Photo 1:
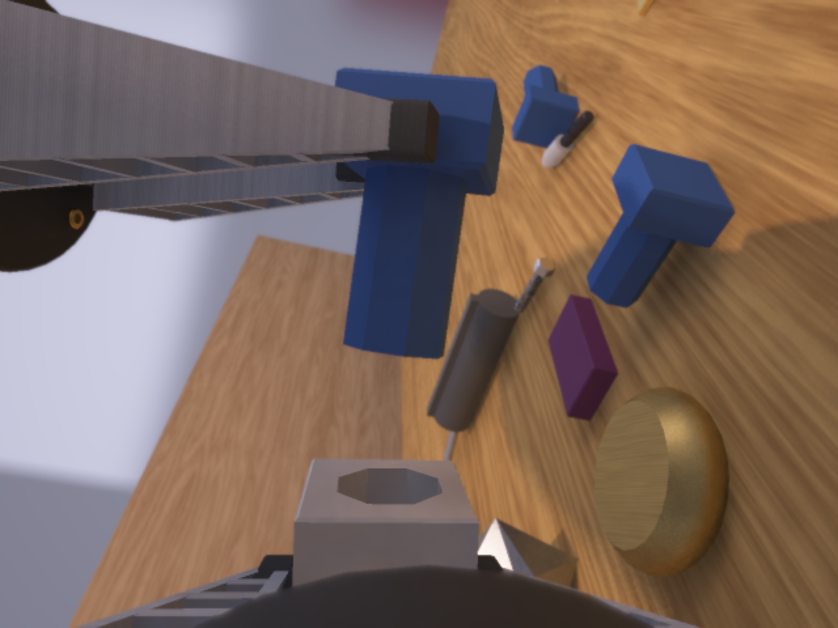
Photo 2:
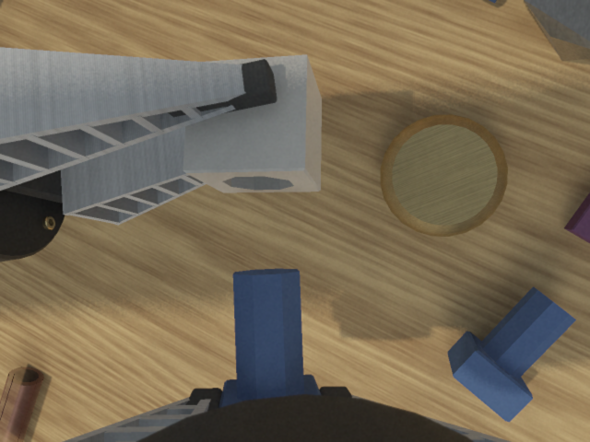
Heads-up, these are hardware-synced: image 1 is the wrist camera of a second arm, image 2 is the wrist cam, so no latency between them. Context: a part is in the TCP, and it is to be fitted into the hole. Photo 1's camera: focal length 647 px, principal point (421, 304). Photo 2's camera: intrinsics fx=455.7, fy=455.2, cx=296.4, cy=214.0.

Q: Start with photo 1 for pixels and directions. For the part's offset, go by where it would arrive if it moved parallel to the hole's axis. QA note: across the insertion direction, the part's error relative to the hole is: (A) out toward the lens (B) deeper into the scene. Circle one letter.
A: B
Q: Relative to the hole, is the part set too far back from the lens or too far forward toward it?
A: Too far back from the lens, 3.0 mm.
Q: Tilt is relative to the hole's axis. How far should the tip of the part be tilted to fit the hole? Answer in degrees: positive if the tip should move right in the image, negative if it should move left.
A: +6°
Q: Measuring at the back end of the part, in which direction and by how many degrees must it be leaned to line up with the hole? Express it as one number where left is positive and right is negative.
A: +6°
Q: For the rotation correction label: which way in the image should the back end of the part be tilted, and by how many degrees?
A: Left, 6°
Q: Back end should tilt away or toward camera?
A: toward
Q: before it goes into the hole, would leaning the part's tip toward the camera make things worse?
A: yes
